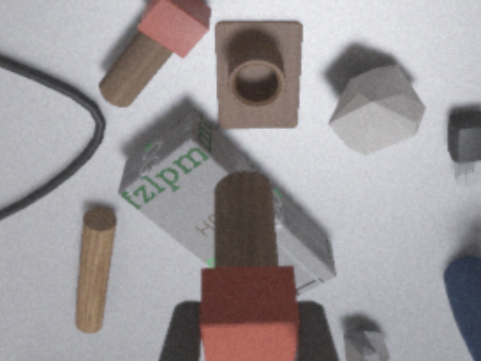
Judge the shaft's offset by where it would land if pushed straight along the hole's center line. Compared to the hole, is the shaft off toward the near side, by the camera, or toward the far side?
Toward the near side, 6.6 mm.

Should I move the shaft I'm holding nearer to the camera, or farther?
I should move it farther.

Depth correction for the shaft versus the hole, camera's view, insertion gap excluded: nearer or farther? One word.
farther

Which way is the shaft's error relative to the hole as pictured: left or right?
Left

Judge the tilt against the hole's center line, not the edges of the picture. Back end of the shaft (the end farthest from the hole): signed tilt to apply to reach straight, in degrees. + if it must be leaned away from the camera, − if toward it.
-7°

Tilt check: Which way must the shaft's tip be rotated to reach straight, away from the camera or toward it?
The tip must be rotated 7° away from the camera.
